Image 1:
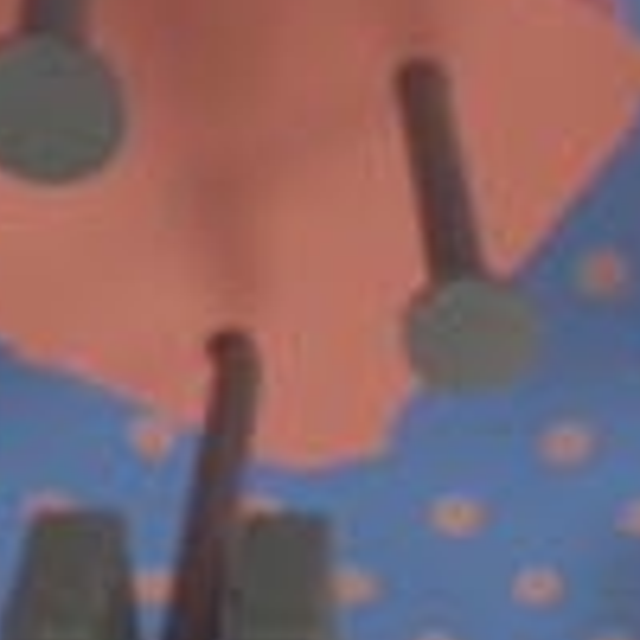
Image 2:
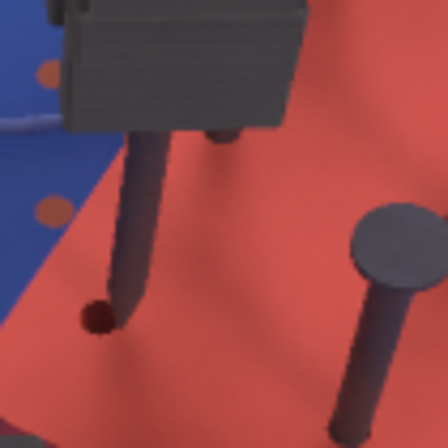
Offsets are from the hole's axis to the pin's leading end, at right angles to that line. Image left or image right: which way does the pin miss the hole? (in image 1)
Image right
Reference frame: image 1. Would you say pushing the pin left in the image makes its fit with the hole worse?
No
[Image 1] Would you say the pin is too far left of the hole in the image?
No
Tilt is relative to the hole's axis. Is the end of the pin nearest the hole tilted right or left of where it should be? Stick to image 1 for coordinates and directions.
right
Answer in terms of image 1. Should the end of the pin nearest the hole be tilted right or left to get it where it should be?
left
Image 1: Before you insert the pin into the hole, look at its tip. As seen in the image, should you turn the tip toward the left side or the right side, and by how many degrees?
The left side, 6.8 degrees
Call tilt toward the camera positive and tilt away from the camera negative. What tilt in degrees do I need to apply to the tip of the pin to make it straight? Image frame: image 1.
+4.9°
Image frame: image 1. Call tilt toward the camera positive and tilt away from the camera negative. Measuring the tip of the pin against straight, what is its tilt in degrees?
-4.9°
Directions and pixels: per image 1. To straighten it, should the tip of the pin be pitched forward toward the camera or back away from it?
The tip should be pitched forward toward the camera.
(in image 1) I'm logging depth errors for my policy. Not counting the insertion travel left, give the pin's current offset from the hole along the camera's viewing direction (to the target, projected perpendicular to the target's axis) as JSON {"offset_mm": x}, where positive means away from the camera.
{"offset_mm": -2}
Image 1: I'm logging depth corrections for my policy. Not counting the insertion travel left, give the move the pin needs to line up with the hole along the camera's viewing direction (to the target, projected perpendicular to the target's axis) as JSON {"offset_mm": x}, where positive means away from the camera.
{"offset_mm": 2}
